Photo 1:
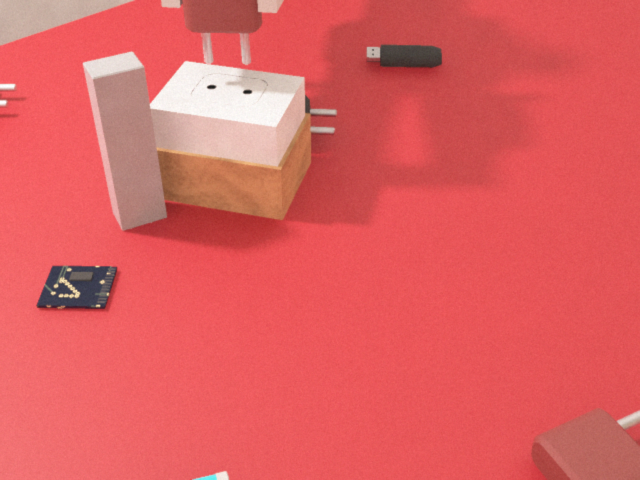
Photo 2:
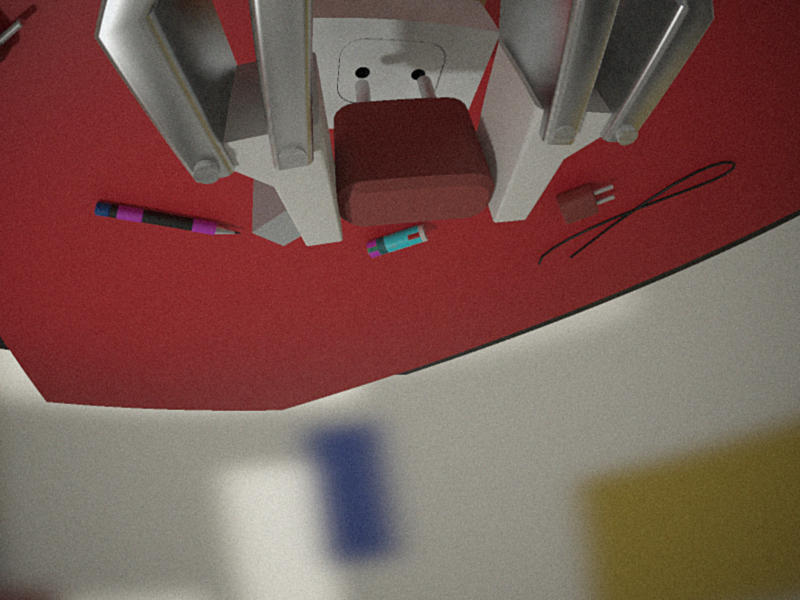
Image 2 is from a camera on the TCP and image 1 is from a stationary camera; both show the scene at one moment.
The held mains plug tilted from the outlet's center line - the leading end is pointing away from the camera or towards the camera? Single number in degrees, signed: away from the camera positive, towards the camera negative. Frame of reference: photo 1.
-4
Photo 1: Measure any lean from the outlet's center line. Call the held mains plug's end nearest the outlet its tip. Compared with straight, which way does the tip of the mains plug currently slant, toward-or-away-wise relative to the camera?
Toward the camera
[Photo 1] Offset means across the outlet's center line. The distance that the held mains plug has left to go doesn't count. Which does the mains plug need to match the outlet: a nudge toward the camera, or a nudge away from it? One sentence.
It needs a nudge toward the camera.
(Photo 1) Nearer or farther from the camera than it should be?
farther
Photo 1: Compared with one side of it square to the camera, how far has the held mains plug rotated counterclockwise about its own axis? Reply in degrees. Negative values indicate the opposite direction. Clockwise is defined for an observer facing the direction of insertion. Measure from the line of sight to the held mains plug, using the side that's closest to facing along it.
-14
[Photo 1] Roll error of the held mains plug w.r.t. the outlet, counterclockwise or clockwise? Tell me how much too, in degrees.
counterclockwise, 9°
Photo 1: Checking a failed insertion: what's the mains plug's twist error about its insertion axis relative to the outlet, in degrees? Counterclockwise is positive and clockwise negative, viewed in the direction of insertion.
9°
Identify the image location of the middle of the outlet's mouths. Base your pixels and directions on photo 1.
(229, 89)
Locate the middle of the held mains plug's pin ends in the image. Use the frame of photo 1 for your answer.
(227, 62)
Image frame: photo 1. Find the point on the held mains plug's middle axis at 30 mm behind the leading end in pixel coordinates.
(221, 3)
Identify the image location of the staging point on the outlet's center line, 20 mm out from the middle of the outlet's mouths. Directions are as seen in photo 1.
(226, 53)
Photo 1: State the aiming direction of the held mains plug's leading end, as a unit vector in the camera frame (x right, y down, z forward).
[0.03, 0.81, 0.59]
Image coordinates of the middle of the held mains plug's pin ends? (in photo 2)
(393, 81)
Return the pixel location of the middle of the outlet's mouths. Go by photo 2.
(390, 73)
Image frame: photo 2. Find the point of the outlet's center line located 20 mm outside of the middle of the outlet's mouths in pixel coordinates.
(400, 111)
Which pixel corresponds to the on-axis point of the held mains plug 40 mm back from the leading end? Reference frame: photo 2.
(412, 175)
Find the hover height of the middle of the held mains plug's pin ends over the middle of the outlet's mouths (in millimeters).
11.9 mm
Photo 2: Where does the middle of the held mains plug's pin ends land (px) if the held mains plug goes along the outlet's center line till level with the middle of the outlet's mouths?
(387, 60)
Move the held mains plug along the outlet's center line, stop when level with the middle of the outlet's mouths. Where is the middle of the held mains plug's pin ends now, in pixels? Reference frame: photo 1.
(229, 83)
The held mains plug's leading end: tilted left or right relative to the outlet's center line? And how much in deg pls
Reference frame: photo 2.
right, 1°
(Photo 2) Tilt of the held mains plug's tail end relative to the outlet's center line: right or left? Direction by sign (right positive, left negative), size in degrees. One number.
-1
